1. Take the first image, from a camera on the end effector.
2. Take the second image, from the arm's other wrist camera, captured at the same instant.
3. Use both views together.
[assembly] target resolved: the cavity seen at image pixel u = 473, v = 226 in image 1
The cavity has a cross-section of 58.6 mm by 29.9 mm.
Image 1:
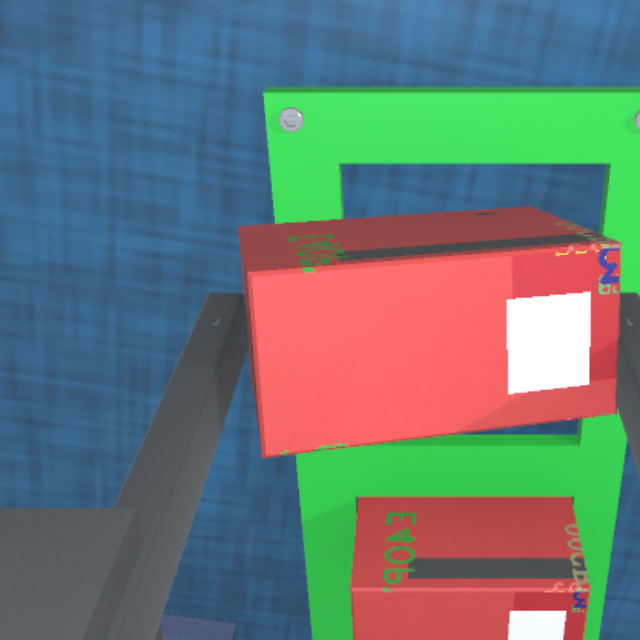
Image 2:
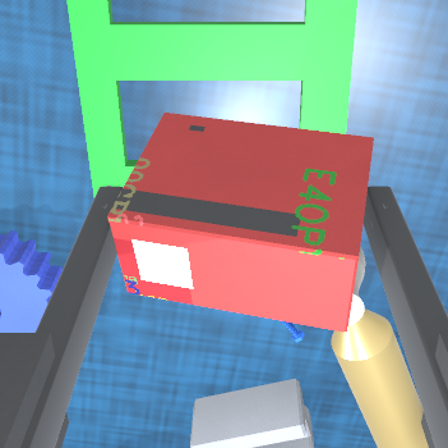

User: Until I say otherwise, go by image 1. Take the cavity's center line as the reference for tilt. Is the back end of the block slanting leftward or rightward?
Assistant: It slants rightward.
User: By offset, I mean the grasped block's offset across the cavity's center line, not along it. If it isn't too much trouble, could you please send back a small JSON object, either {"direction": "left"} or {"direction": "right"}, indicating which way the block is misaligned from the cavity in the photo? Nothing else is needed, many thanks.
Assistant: {"direction": "left"}
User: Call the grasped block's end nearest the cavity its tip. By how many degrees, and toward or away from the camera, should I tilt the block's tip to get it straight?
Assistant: 14.9 degrees, toward the camera.
